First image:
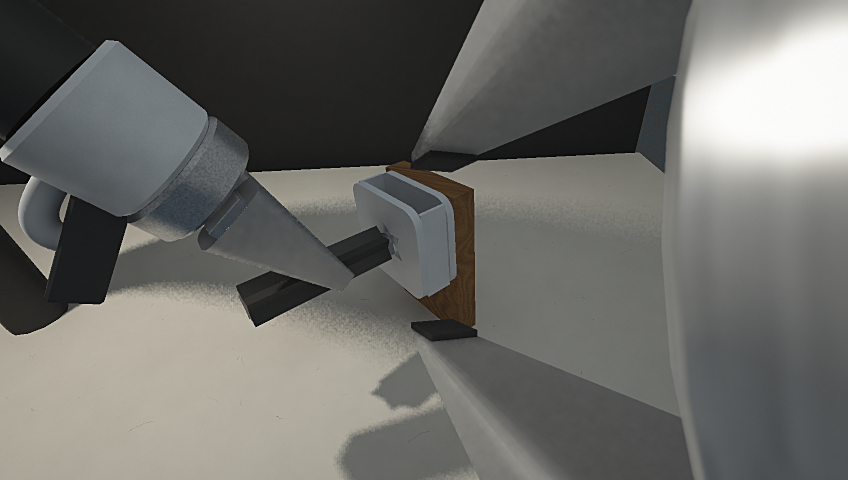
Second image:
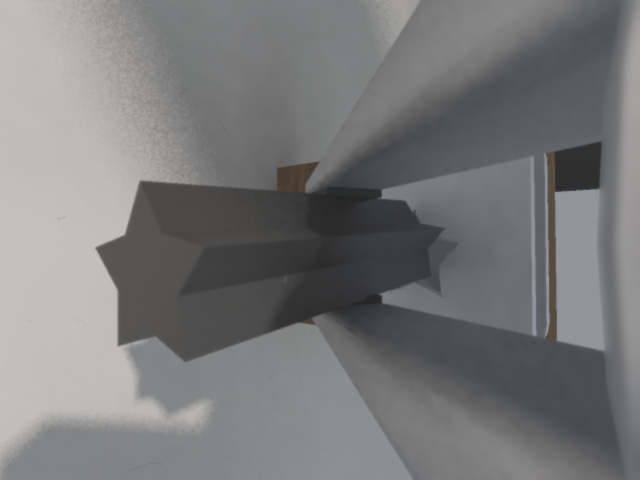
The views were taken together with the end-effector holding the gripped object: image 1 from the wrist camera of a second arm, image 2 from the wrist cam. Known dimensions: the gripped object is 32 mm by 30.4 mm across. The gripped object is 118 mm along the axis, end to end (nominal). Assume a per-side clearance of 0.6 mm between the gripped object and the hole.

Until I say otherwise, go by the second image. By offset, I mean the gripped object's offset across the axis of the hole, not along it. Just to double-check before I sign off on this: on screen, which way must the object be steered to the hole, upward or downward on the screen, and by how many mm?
Downward, 6.2 mm
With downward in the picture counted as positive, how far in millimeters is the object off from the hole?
-6.2 mm
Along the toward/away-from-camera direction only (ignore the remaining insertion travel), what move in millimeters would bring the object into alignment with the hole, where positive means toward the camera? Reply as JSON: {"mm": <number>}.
{"mm": 1.3}
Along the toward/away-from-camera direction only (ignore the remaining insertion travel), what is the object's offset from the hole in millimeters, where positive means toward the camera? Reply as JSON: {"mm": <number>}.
{"mm": -1.3}
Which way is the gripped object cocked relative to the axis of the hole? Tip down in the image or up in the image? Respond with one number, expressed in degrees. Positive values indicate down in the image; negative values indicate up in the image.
-3
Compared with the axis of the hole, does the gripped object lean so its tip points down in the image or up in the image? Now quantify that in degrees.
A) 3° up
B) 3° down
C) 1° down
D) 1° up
A
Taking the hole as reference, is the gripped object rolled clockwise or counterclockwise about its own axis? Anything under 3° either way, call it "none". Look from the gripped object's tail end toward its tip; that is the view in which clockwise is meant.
none
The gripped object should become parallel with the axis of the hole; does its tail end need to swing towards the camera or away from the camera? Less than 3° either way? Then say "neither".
neither
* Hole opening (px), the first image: [389, 242]
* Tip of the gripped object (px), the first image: [382, 243]
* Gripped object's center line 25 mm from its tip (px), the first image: [357, 254]
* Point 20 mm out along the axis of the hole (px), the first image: [370, 252]
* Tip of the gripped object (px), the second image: [406, 241]
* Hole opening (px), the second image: [415, 256]
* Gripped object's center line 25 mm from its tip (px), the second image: [379, 245]
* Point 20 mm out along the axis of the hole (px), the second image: [393, 258]
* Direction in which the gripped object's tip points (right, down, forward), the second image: [0.56, -0.05, 0.83]
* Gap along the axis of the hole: 4.4 mm
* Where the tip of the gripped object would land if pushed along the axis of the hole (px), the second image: [411, 241]
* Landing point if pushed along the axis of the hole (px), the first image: [386, 241]
